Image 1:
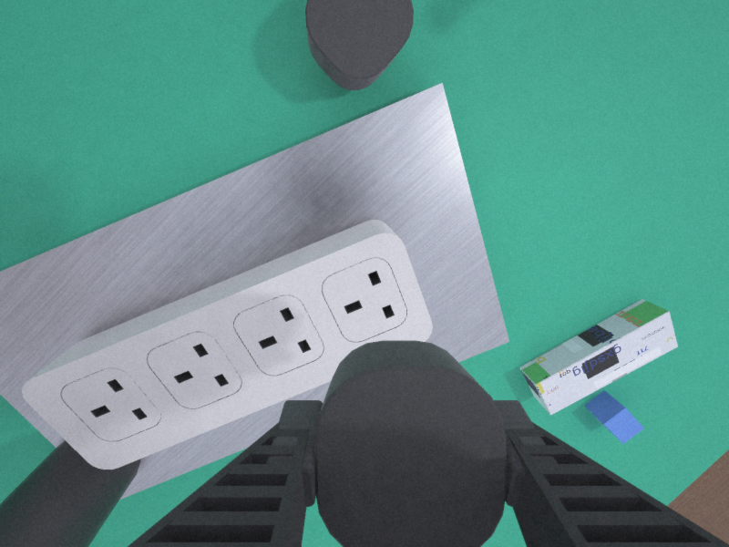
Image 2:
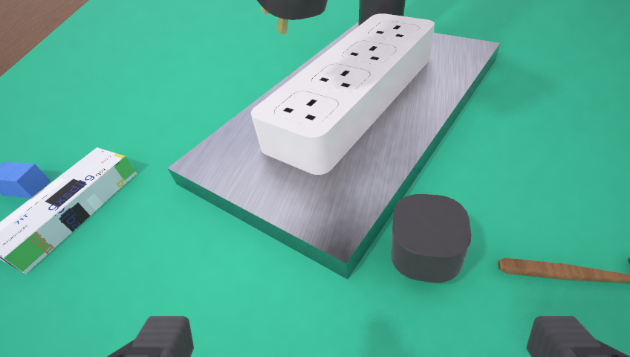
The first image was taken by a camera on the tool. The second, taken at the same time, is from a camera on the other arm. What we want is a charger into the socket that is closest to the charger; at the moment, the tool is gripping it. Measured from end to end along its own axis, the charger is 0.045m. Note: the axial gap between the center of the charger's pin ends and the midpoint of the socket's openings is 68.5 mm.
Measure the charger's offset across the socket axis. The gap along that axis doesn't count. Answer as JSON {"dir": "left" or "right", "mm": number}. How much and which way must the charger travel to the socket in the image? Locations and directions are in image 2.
{"dir": "right", "mm": 4.5}

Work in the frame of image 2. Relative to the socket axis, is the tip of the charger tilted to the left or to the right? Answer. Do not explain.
Left

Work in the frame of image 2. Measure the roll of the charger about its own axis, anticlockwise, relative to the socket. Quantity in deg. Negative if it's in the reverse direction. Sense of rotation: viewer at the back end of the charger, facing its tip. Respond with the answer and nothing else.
-22

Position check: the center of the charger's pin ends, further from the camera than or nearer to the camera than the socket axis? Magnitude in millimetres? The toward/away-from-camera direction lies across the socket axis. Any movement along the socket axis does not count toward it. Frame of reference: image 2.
Further, 4.1 mm

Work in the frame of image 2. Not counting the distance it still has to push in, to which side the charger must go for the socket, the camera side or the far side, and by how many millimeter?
To the camera side, 4.1 mm.

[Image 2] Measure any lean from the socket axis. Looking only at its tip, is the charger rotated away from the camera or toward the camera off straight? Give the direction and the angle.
Away from the camera, 14°
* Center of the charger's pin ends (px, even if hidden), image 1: (395, 394)
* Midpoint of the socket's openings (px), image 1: (365, 301)
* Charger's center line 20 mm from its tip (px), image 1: (400, 418)
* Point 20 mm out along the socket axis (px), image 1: (370, 318)
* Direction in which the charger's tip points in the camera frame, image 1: [0.03, -0.01, 1.00]
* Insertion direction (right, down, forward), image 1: [-0.12, -0.34, 0.93]
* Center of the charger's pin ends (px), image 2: (285, 19)
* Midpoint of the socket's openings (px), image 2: (306, 107)
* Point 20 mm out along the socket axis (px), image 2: (302, 85)
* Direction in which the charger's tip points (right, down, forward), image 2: [-0.20, 0.53, 0.82]
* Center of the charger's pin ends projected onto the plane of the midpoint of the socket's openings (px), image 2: (300, 105)
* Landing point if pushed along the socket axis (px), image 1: (369, 311)

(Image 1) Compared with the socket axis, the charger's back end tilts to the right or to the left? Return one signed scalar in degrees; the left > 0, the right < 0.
3

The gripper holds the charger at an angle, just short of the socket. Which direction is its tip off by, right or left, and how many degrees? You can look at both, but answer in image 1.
Right, 3 degrees
